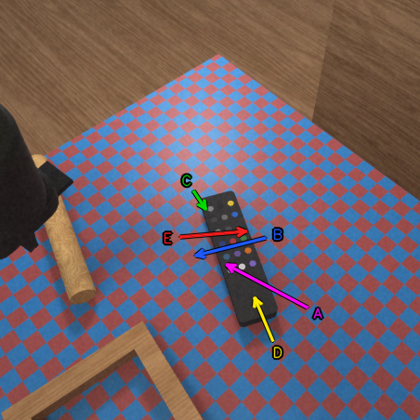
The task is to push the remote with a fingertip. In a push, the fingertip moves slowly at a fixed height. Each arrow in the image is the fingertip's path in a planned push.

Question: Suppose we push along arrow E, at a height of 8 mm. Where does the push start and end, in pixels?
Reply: From (180, 236) to (245, 231)

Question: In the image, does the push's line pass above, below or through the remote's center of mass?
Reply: Above it

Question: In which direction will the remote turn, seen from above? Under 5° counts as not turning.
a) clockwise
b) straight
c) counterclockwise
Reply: a
